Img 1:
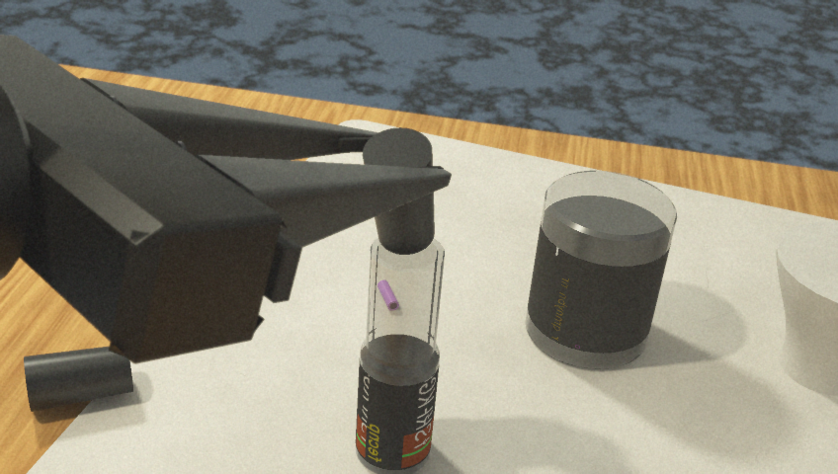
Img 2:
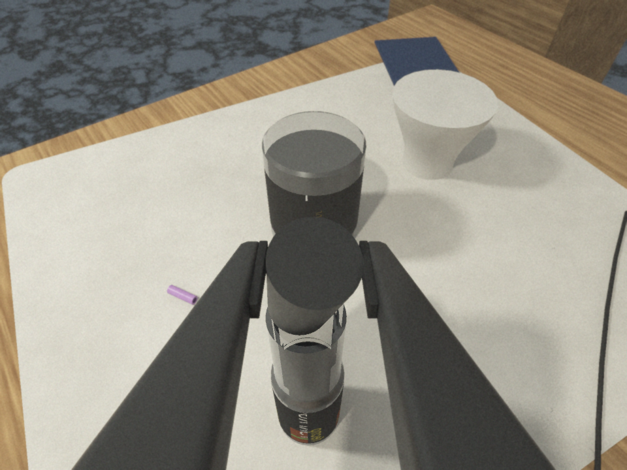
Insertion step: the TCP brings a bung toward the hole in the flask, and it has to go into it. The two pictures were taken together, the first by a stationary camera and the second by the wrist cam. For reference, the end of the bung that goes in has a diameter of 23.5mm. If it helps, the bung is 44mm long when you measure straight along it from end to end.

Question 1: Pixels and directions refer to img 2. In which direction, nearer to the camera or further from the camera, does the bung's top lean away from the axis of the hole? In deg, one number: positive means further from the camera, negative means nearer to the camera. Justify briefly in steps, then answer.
Tip at (299, 303)
30 mm back along its center line: (308, 277)
If it were straight, that would be at (296, 250)
The difference has a component of 25.2 px nearer to the camera
At about 2.8 px/mm, that's 25.2 / 2.8 = 9.0 mm
Its top leans asin(9.0 / 30) = 17° that way, so its tip points further from the camera
Answer: -17
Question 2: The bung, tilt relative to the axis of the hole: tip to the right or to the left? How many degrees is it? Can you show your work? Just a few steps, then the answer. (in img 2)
Tip at (299, 303)
30 mm back along its center line: (308, 277)
If it were straight, that would be at (296, 250)
The difference has a component of 10.9 px to the right
At about 3.47 px/mm, that's 10.9 / 3.47 = 3.1 mm
Its top leans asin(3.1 / 30) = 6° that way, so its tip points to the left
Answer: 6° left
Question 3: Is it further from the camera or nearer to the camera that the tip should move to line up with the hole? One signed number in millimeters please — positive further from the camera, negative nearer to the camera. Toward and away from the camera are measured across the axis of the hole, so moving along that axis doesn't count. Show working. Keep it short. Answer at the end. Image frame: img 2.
Img 2: tip at (299, 303), hole at (306, 315)
Img 1: tip at (406, 232), hole at (407, 251)
Let g be the gap along the axis, d the offset away from img 2's camera, and s the offset to the right in img 2
s ≈ -2.2 mm
In img 2 it looks 4.3 mm out along the axis: 0.49 g + 0.87 d + 0.01 s = 4.3
In img 1 it looks 7.0 mm out along the axis: 0.83 g + 0.42 d - 0.37 s = 7.0
Solving: g = 6.9 mm, d = 1.1 mm
Answer: -1.1
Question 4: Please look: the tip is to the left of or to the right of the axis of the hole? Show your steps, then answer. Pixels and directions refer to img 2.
Tip at (299, 303), hole at (306, 315)
Gap along the axis ≈ 7.0 mm
Pushed straight in, it lands at (299, 313)
Its miss has a component of 6.0 px to the left
Scale that way ≈ 2.79 px/mm
Offset = 6.0 / 2.79 = 2.2 mm
Answer: left
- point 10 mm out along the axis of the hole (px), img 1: (409, 229)
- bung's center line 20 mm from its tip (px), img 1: (402, 198)
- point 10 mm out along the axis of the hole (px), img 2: (305, 300)
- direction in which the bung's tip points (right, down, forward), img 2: [-0.12, 0.38, 0.92]
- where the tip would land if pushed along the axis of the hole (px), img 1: (405, 247)
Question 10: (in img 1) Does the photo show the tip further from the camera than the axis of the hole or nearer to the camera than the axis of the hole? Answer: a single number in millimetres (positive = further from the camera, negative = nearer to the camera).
2.1
